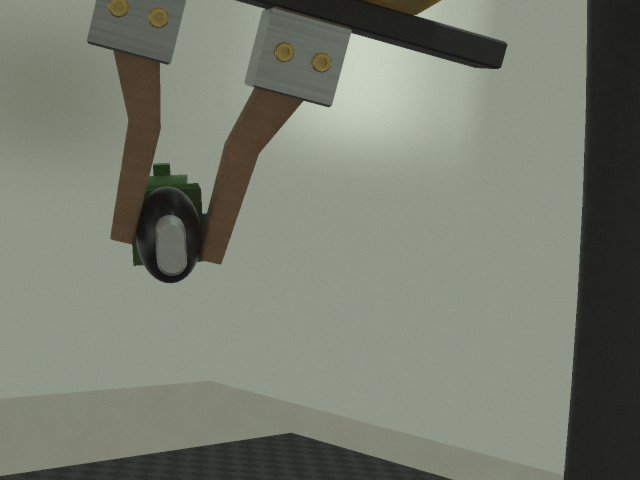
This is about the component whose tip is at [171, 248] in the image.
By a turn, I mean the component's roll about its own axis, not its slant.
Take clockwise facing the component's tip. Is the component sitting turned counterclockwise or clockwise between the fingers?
Counterclockwise
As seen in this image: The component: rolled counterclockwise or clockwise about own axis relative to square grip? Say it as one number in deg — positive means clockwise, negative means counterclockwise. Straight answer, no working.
-17
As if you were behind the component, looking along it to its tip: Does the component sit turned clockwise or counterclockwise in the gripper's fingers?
Clockwise
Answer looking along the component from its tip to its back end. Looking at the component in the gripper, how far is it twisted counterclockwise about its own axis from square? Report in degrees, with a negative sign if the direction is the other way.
17
